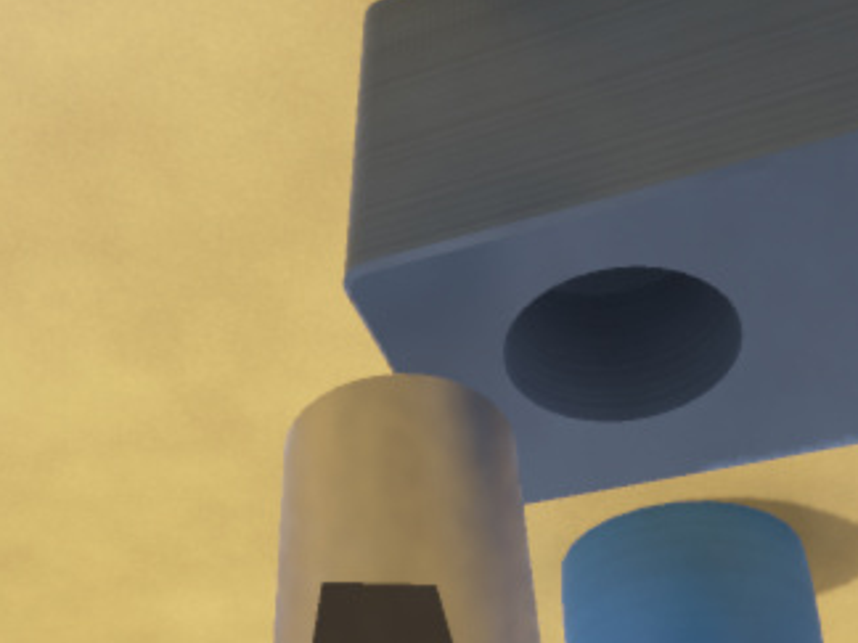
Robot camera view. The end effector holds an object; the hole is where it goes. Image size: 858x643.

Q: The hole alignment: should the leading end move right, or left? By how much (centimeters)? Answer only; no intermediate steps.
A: 2.38 cm right
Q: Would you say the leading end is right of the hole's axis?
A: No
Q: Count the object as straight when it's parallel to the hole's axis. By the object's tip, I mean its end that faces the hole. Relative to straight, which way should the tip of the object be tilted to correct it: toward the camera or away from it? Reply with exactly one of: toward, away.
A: toward
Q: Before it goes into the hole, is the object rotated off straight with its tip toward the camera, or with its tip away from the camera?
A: It's rotated with its tip away from the camera.
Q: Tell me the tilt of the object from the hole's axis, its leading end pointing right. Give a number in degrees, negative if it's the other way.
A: -4
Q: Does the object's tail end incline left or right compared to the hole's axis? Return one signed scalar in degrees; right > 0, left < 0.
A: 4
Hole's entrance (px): [620, 350]
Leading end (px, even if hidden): [399, 441]
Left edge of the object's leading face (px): [305, 449]
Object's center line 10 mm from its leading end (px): [401, 516]
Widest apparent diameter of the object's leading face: 190 px
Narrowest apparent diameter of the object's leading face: 126 px
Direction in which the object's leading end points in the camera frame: [-0.01, -0.74, 0.67]
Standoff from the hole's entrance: 1.15 cm
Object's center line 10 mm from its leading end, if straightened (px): [396, 521]
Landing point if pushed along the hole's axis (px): [401, 358]
